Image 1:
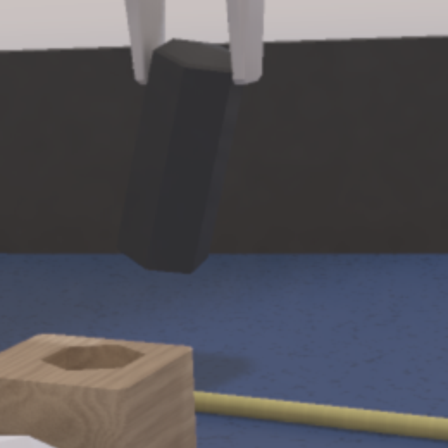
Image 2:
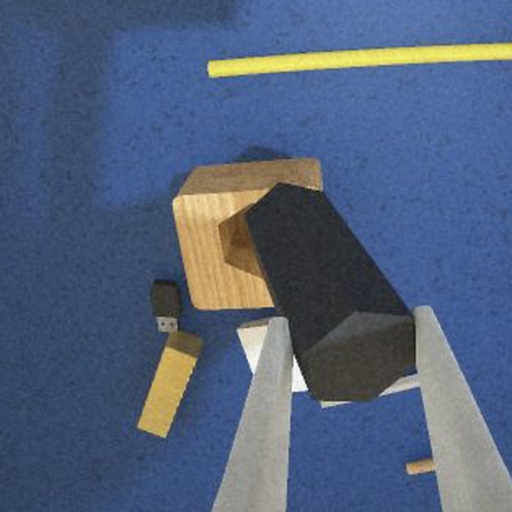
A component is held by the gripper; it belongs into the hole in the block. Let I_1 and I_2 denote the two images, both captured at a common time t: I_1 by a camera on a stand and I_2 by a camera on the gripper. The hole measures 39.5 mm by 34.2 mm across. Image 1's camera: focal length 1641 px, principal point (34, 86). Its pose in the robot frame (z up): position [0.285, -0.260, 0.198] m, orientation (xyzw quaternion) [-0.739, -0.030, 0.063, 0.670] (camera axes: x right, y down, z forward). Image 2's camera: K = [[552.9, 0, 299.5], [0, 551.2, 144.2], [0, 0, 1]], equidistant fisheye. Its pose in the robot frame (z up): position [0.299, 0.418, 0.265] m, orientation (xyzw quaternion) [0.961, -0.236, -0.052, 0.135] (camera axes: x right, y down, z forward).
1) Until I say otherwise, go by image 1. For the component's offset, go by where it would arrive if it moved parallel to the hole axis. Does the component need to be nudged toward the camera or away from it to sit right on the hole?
Toward it
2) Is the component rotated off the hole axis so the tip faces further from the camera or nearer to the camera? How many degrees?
13 degrees further
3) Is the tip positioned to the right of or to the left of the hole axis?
Right
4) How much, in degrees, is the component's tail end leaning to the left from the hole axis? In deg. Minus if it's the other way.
-12
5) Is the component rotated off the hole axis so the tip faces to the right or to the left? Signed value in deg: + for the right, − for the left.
-12
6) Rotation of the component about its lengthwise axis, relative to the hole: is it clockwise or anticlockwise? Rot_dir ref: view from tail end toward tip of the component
Anticlockwise
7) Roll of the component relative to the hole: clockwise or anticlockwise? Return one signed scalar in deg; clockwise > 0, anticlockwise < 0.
-5
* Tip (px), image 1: (161, 255)
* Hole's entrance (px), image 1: (93, 357)
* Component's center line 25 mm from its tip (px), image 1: (173, 194)
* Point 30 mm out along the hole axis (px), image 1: (88, 277)
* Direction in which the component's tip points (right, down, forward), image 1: [-0.15, 0.93, 0.32]
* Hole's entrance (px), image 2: (257, 242)
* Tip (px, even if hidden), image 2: (287, 221)
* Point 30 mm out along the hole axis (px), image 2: (249, 274)
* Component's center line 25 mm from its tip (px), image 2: (305, 255)
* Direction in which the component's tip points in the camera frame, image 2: [-0.27, -0.34, 0.90]
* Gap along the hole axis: 34.2 mm
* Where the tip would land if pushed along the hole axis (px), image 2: (291, 188)
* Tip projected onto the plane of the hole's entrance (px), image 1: (165, 344)
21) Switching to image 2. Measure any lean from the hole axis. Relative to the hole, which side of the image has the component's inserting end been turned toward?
Left
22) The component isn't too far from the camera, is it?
No, it isn't.
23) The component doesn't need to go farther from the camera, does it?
Yes, it does.
